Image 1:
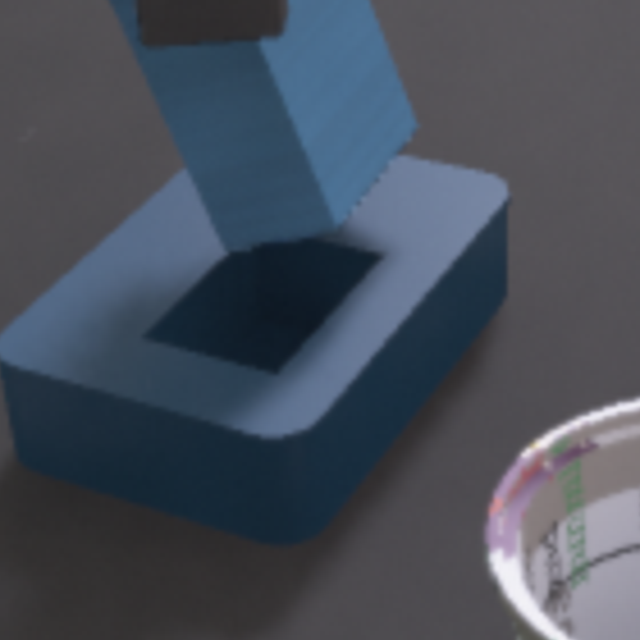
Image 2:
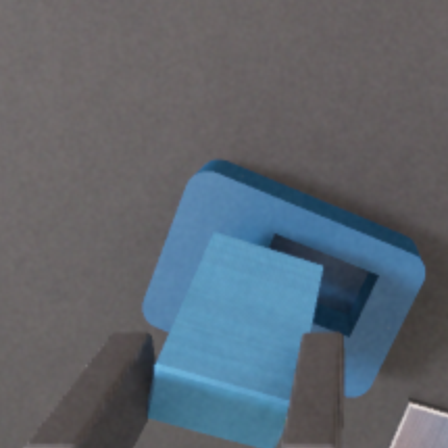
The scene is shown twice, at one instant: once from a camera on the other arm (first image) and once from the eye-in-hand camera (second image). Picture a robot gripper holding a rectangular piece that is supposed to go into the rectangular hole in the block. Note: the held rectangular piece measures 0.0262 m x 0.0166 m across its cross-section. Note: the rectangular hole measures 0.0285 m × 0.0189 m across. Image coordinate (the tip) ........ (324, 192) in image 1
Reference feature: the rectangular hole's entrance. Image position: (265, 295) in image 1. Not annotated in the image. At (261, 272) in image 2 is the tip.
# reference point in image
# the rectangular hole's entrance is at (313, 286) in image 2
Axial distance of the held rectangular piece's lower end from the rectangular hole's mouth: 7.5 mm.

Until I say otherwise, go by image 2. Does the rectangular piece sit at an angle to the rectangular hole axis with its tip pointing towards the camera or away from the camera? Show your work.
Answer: Tip at (261, 272)
30 mm back along its center line: (231, 367)
If it were straight, that would be at (245, 325)
The difference has a component of 48.5 px away from the camera
At about 4.54 px/mm, that's 48.5 / 4.54 = 10.7 mm
Its rear end leans asin(10.7 / 30) = 21° that way, so its tip points towards the camera
So: towards

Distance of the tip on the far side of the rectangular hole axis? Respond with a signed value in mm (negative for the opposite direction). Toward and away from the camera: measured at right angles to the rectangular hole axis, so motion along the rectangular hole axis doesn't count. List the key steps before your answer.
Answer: Image 2: tip at (261, 272), rectangular hole at (313, 286)
Image 1: tip at (324, 192), rectangular hole at (265, 295)
Let g be the gap along the axis, d the offset away from image 2's camera, and s the offset to the right in image 2
s ≈ -13.1 mm
In image 2 it looks -2.6 mm out along the axis: 0.37 g + 0.92 d + 0.1 s = -2.6
In image 1 it looks 12.2 mm out along the axis: 0.84 g + 0.18 d - 0.51 s = 12.2
Solving: g = 7.5 mm, d = -4.4 mm
So: -4.4

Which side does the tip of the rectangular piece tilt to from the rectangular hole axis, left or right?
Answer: right

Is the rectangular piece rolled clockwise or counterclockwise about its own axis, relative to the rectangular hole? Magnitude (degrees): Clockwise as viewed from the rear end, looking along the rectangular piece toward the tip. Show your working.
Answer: Across its tip, its midline runs from (211, 256) to (311, 287)
Matched to the rectangular hole, that would run from (212, 253) to (309, 290)
So it's rolled about 4° counterclockwise
So: counterclockwise, 4°

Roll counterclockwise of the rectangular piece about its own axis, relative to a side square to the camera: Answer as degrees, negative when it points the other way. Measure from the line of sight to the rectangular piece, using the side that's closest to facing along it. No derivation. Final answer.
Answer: -1

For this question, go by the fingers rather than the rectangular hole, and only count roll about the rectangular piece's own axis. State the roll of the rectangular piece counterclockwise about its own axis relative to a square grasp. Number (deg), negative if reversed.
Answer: -19
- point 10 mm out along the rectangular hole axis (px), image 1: (260, 225)
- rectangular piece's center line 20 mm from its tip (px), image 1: (263, 46)
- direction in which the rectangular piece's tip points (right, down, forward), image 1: [0.40, 0.79, 0.47]
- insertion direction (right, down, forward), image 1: [0.08, 0.76, 0.65]
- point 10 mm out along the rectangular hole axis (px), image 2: (312, 302)
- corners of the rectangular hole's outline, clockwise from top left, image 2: (274, 233), (379, 275), (349, 337), (247, 298)
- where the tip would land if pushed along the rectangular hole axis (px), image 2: (264, 262)
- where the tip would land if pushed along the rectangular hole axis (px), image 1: (327, 243)
